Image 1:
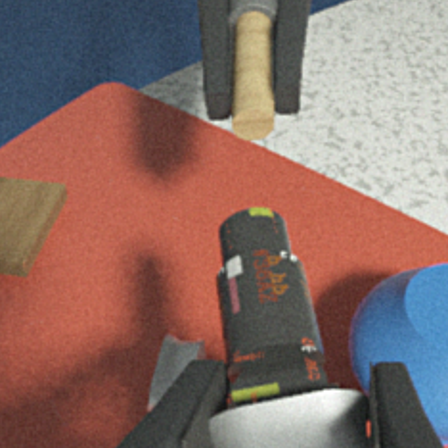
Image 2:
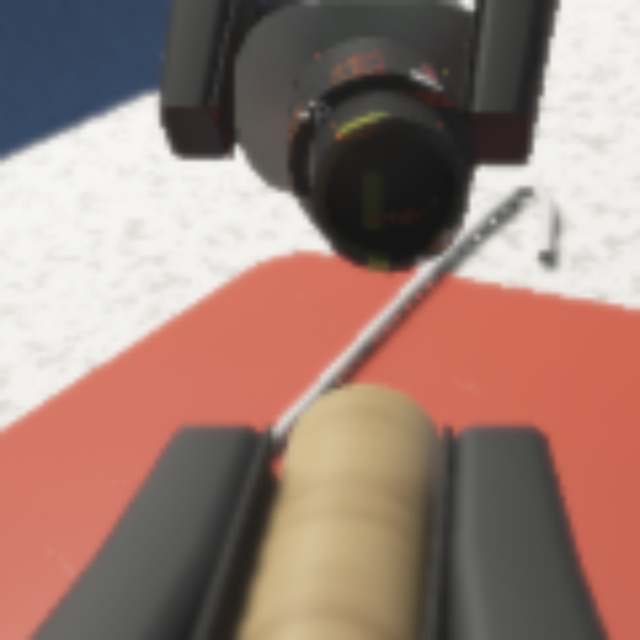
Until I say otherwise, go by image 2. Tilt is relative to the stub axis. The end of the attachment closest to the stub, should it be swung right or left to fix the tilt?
It should be swung left.
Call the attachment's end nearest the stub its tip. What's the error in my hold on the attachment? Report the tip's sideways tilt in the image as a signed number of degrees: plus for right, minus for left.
6°
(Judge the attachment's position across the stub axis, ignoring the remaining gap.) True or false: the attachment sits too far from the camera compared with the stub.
False
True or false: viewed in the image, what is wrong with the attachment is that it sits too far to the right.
False
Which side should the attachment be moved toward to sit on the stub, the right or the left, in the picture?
right
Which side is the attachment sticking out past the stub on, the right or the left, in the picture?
left
